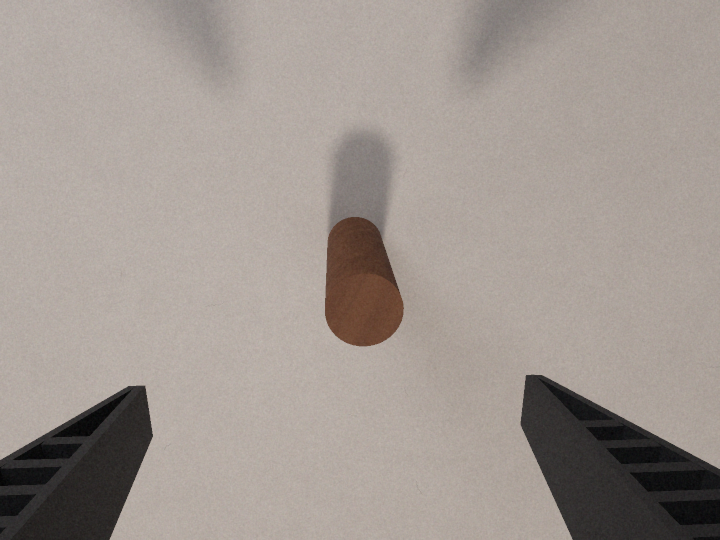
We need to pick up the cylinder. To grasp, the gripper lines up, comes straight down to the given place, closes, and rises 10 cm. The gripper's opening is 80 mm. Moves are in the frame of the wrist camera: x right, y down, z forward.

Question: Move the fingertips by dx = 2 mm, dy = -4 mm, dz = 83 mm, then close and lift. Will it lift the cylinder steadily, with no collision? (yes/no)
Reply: no
